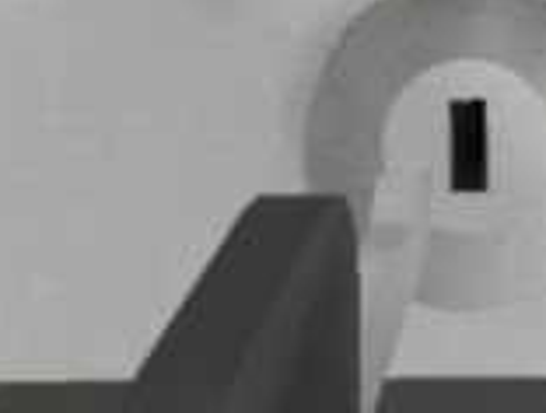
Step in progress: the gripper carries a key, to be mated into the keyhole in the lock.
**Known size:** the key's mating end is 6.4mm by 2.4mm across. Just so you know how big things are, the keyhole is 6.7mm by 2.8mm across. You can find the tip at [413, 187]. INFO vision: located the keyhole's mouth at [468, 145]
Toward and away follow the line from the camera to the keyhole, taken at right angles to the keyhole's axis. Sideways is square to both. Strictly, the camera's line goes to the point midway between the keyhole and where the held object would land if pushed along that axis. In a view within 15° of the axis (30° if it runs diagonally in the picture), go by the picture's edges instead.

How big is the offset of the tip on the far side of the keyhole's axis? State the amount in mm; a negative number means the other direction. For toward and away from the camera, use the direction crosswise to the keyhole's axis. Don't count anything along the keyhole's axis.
-0.6
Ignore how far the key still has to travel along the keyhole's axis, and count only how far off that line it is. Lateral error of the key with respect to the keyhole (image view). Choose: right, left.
Left
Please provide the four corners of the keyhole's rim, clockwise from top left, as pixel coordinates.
[448, 98], [487, 98], [488, 192], [449, 192]
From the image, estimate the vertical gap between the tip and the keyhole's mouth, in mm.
10.2 mm
